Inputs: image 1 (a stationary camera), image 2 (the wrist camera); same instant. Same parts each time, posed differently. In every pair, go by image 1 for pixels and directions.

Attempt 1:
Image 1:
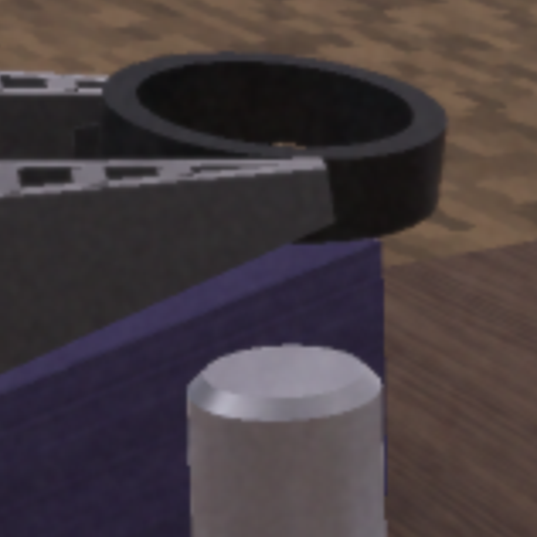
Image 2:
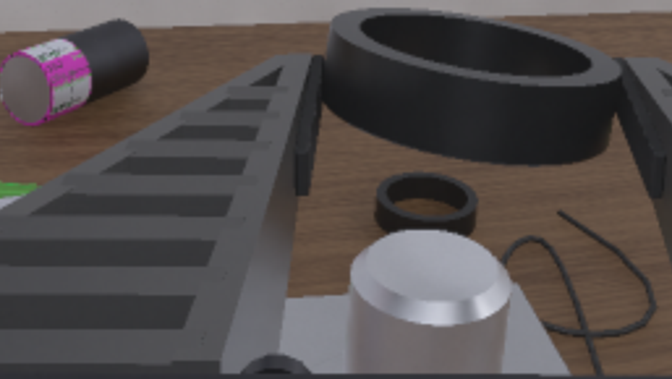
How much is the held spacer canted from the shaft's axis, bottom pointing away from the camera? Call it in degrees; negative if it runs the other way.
3.3
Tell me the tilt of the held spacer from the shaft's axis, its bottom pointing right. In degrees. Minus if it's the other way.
-6.8
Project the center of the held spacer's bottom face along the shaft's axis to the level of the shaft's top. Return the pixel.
(273, 378)

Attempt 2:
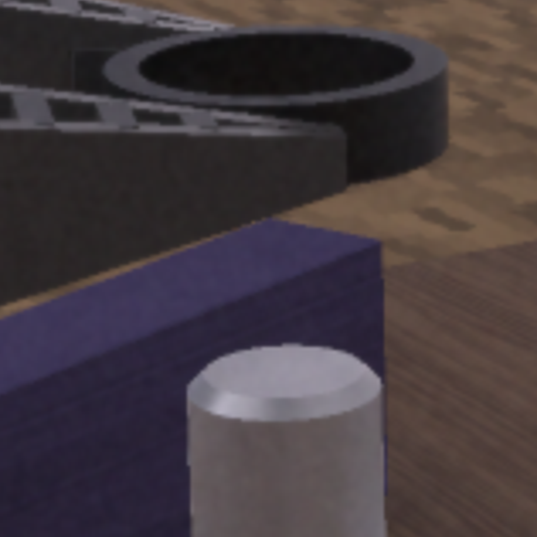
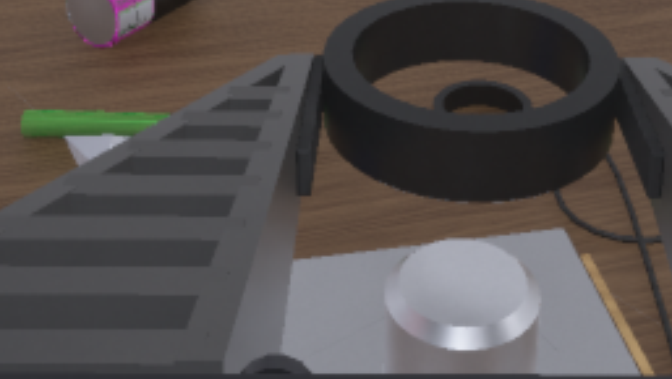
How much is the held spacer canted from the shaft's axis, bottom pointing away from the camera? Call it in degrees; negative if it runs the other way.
0.1
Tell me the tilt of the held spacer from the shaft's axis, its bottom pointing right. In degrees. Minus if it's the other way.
0.0
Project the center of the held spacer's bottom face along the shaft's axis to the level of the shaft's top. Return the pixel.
(284, 370)

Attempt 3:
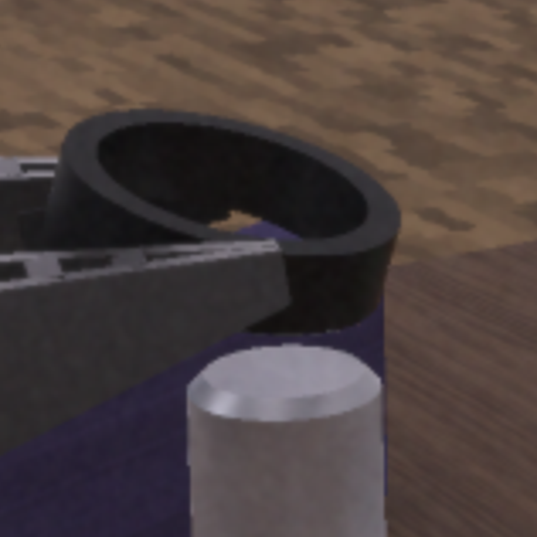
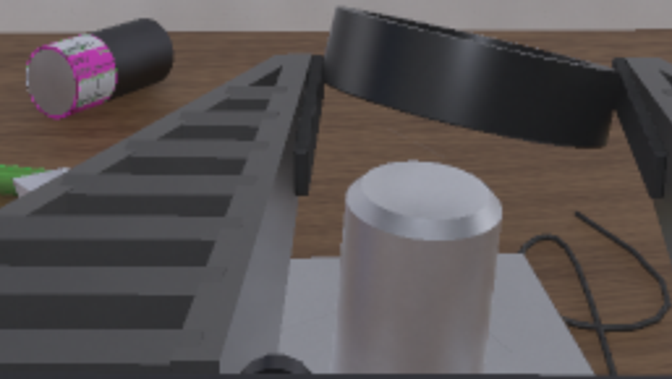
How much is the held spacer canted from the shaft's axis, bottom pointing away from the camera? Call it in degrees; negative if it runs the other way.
6.0
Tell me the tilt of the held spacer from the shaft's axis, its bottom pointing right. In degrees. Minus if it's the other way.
-15.1
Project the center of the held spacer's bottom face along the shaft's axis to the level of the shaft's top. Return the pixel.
(217, 386)
